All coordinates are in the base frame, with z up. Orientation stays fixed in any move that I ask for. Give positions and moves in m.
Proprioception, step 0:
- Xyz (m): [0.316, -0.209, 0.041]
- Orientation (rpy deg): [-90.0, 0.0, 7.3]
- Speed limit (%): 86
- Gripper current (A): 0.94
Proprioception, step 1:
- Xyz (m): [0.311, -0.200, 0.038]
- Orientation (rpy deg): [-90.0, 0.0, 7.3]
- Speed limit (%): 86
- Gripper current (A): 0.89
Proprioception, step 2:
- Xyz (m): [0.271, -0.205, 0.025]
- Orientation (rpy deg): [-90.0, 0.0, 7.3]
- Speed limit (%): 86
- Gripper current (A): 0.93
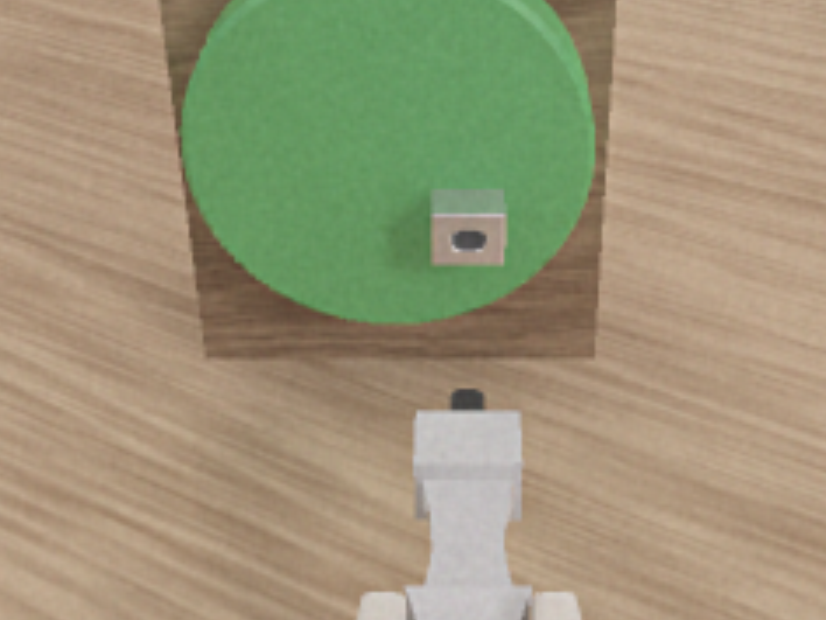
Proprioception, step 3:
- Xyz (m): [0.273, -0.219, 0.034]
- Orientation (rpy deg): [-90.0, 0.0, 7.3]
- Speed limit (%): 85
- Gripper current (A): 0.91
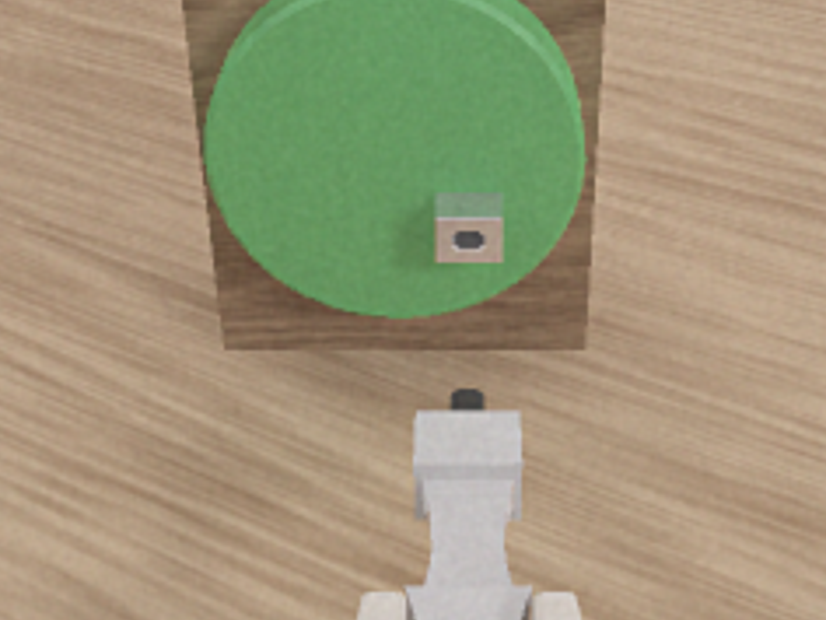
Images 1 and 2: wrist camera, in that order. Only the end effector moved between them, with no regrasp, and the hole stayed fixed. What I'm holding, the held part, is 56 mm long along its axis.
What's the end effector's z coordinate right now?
0.034 m
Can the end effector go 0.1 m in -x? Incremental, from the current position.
[-0.100, 0.000, 0.000]
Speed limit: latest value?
85%
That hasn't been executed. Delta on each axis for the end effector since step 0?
[-0.043, -0.010, -0.007]
